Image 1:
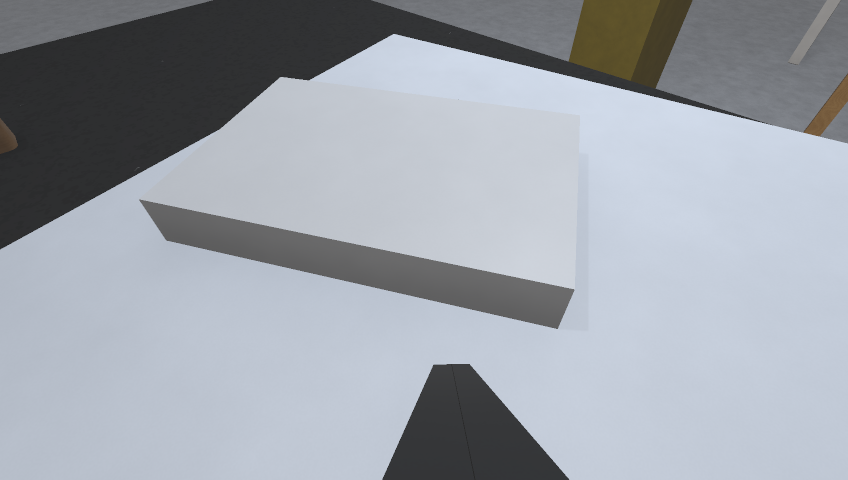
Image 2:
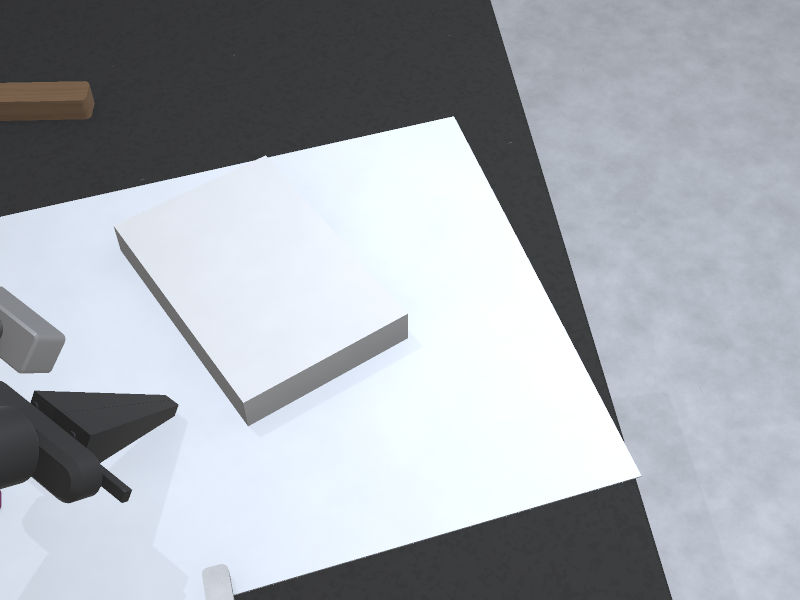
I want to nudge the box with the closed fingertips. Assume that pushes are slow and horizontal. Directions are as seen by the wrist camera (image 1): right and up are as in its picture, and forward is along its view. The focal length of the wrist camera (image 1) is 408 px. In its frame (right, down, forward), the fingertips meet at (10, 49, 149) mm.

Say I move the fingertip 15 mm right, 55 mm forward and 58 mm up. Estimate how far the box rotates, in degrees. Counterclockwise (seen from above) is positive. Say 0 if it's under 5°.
17

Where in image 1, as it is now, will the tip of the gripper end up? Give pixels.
(473, 222)

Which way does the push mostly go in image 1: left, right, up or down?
up
